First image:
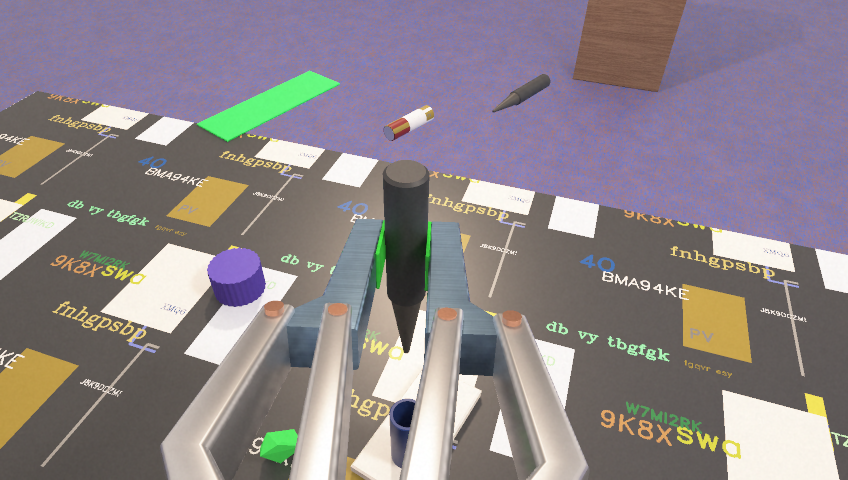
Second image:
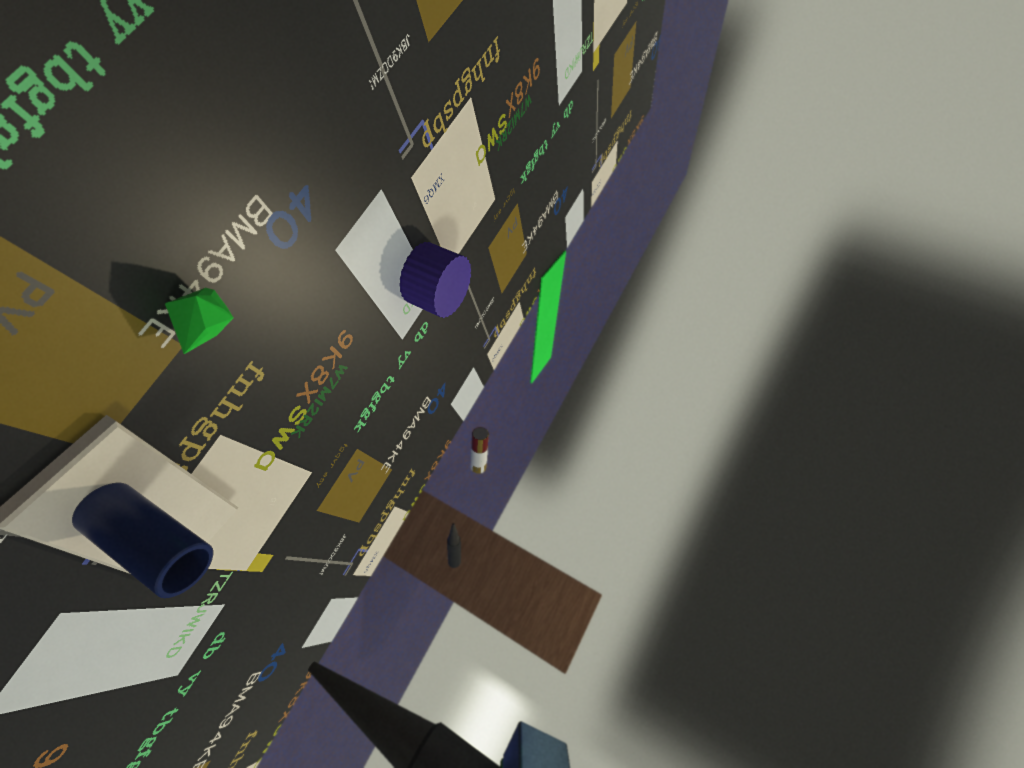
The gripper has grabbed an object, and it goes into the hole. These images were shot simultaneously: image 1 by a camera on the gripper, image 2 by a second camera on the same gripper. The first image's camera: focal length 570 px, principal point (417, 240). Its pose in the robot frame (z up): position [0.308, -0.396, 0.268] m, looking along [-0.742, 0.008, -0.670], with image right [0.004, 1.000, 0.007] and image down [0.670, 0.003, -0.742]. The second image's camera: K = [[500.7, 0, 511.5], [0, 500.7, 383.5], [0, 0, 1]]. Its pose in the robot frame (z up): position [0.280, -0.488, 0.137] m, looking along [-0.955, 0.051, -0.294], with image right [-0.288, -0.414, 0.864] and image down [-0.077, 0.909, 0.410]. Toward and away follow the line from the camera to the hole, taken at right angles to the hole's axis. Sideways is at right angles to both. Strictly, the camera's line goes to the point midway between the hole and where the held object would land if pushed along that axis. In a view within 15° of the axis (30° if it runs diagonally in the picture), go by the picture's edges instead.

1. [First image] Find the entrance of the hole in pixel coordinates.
(407, 413)
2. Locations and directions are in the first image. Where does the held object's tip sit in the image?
(406, 351)
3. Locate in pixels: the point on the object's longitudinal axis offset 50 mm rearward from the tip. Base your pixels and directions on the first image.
(406, 258)
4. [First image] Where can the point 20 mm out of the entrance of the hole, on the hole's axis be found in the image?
(407, 388)
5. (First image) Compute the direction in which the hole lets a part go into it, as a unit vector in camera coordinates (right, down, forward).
[-0.01, 0.74, 0.67]
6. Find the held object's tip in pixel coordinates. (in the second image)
(311, 666)
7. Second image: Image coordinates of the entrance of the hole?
(186, 570)
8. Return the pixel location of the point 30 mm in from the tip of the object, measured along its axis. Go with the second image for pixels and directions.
(409, 742)
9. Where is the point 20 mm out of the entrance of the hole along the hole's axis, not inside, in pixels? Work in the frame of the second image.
(238, 610)
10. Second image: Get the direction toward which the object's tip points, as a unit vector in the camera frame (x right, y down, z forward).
[-0.86, -0.41, 0.29]
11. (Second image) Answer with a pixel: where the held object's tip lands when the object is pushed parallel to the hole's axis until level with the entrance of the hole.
(187, 570)
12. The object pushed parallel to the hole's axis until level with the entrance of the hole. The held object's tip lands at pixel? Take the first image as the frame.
(407, 413)
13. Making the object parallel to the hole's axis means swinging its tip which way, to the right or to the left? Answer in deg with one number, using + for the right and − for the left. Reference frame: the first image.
0
